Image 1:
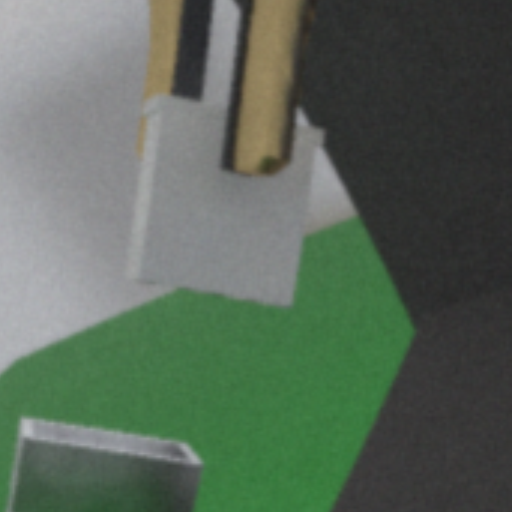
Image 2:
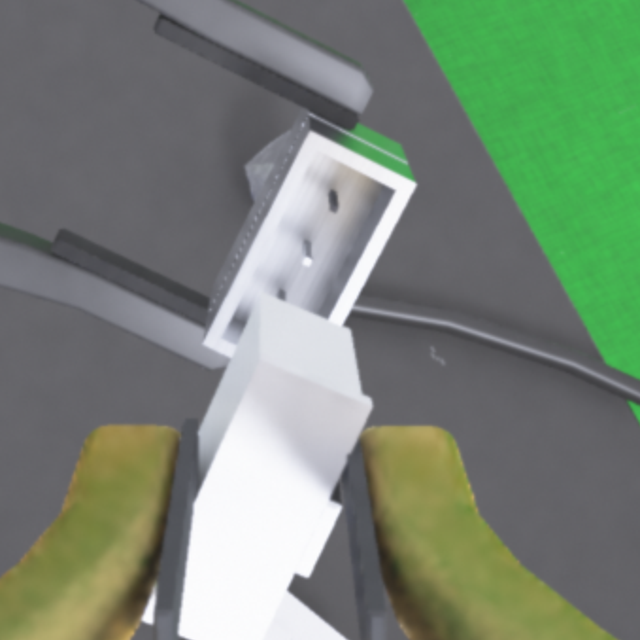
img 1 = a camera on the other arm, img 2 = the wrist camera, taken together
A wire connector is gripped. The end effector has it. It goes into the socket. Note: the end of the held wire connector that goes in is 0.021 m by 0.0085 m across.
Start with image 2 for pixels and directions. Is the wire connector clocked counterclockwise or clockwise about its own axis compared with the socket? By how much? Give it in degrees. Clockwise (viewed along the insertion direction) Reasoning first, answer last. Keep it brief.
Across its leading end, its midline runs from (213, 396) to (301, 433)
Matched to the socket, that would run from (214, 394) to (300, 435)
So it's rolled about 3° counterclockwise
Final answer: 3 deg counterclockwise

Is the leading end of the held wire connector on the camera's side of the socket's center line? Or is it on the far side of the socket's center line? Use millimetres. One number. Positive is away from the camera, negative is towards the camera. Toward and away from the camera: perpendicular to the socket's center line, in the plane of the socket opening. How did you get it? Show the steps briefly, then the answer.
Image 2: leading end at (257, 415), socket at (307, 265)
Image 1: leading end at (207, 292), socket at (109, 440)
Let g be the gap along the axis, d the offset away from image 2's camera, and s the offset to the right in image 2
s ≈ -4.7 mm
In image 2 it looks 13.0 mm out along the axis: 0.24 g + 0.97 d + 0.06 s = 13.0
In image 1 it looks 22.0 mm out along the axis: 0.98 g + 0.12 d + 0.17 s = 22.0
Solving: g = 22.3 mm, d = 8.2 mm
Final answer: 8.2

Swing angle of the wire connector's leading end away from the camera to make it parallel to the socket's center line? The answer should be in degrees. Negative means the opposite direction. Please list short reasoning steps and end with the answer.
Leading end at (257, 415)
20 mm back along its center line: (255, 494)
If it were straight, that would be at (253, 498)
The difference has a component of 3.9 px towards the camera
At about 12.07 px/mm, that's 3.9 / 12.07 = 0.3 mm
Its back end leans asin(0.3 / 20) = 1° that way, so its leading end points away from the camera
Final answer: -1

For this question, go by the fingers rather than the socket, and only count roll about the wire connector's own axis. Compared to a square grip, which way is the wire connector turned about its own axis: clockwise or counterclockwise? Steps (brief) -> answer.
Across its leading end, its midline runs from (213, 396) to (301, 433)
Square in the fingers, that would run from (210, 415) to (305, 415)
So it's rolled about 23° clockwise
Final answer: Clockwise

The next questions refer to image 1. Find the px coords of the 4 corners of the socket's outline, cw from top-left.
(31, 421), (178, 444), (191, 460), (33, 436)

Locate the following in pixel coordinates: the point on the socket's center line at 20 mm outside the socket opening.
(135, 295)

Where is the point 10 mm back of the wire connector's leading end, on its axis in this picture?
(218, 218)

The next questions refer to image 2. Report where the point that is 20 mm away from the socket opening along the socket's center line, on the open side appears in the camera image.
(310, 319)

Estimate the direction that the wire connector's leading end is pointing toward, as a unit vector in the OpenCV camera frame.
[-0.01, -0.29, 0.96]

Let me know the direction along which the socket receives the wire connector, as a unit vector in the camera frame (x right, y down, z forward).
[0.00, -0.31, 0.95]

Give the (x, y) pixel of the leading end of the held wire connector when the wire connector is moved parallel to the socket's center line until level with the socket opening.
(261, 344)

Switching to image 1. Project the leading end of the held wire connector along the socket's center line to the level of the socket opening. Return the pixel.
(176, 451)
